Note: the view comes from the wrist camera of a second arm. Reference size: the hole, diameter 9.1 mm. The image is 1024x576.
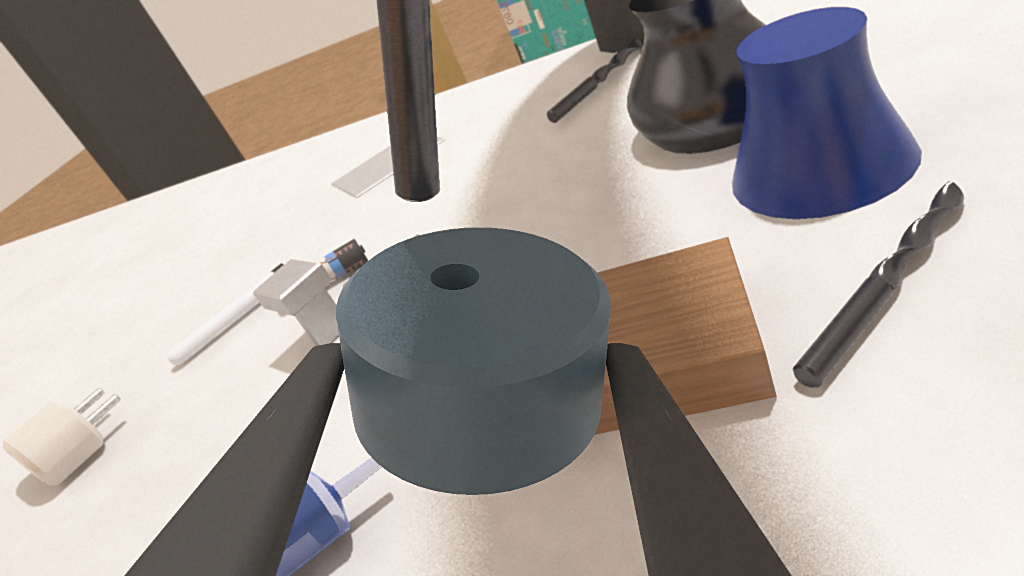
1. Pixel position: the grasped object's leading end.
[417, 194]
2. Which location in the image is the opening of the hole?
[454, 276]
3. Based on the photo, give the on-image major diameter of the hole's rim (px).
49 px
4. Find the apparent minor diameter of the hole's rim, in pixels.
26 px
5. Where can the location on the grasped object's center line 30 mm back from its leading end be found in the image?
[405, 37]
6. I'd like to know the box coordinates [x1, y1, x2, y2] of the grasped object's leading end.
[399, 186, 435, 202]
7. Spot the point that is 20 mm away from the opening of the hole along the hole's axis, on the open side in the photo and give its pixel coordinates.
[449, 177]
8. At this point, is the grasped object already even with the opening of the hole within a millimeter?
no
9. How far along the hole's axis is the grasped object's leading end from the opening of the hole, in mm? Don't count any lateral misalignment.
9.3 mm
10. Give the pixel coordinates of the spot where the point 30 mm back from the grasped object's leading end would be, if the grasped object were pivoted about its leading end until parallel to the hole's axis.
[405, 37]
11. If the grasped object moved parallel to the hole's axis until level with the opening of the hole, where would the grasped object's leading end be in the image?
[421, 235]
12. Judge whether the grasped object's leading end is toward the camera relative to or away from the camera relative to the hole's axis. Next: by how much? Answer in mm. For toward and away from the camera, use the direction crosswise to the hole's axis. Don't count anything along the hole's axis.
away, 16.4 mm
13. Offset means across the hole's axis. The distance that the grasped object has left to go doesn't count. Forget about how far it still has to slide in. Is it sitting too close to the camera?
No
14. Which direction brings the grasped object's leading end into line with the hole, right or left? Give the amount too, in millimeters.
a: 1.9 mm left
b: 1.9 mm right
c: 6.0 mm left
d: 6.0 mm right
d
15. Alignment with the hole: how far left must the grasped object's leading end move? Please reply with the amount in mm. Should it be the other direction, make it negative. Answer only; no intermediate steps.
-6.0
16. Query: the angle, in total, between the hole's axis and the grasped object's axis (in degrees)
0°
